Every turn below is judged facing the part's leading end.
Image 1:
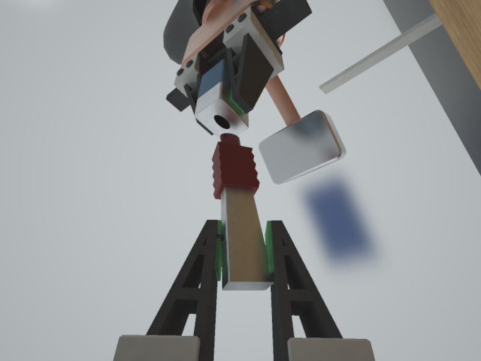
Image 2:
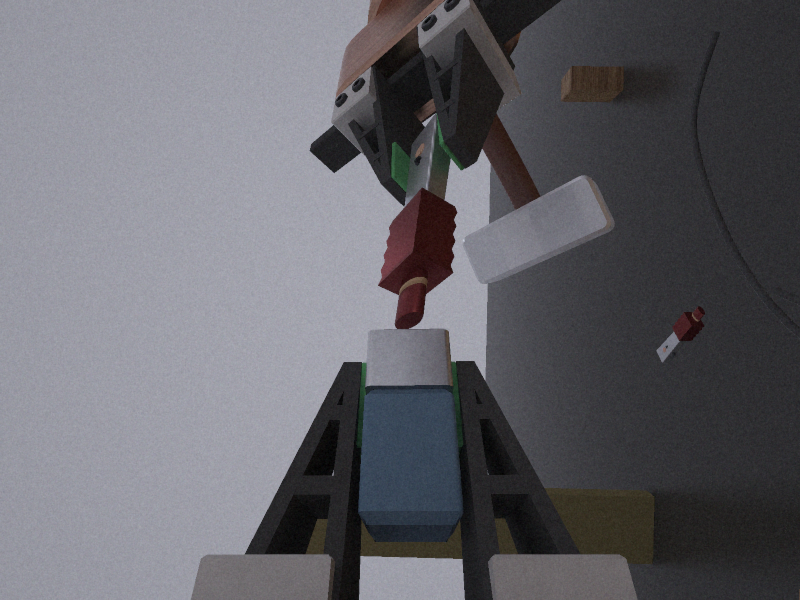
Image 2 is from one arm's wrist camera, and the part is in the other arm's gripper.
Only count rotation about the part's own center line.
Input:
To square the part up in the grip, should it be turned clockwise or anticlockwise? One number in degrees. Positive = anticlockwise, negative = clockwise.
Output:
-19
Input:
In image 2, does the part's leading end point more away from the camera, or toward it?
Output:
toward
